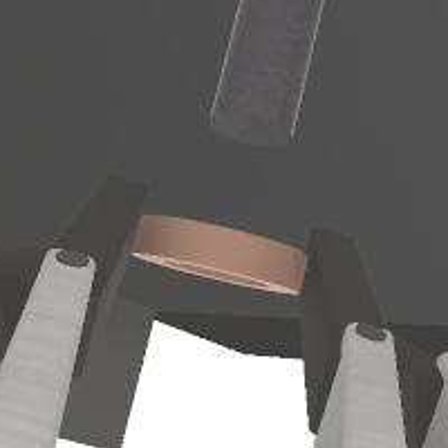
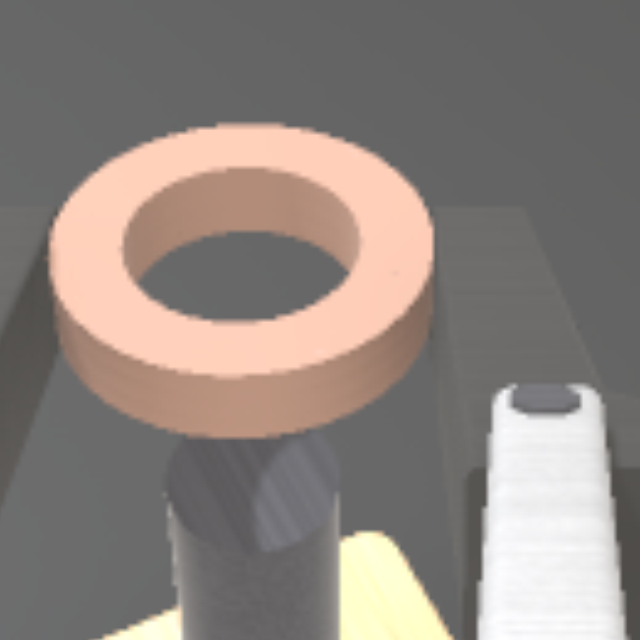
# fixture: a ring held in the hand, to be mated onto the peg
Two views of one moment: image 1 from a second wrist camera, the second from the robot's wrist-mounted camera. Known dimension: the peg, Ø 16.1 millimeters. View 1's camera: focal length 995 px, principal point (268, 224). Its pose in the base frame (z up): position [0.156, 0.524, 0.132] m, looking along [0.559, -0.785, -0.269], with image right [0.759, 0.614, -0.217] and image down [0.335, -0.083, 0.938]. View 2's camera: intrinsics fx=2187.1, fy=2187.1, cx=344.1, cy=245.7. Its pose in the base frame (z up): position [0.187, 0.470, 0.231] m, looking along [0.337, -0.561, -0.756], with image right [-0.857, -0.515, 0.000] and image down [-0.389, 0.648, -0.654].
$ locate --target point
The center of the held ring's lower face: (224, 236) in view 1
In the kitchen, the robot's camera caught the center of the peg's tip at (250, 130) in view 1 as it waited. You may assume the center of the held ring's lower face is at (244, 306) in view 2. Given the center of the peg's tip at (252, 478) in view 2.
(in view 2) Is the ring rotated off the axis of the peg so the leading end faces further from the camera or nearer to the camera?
Nearer
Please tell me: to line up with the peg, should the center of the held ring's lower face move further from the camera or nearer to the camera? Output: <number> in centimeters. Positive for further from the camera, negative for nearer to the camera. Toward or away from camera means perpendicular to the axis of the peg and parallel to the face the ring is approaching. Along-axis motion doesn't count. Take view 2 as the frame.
-0.37
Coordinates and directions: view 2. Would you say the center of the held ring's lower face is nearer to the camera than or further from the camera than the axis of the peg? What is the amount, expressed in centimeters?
Further, 0.37 cm
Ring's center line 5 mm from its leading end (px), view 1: (218, 262)
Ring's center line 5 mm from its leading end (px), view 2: (242, 262)
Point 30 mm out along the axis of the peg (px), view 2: (241, 268)
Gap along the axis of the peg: 2.05 cm
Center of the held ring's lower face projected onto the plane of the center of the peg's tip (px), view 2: (252, 445)
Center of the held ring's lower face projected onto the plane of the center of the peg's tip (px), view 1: (249, 136)
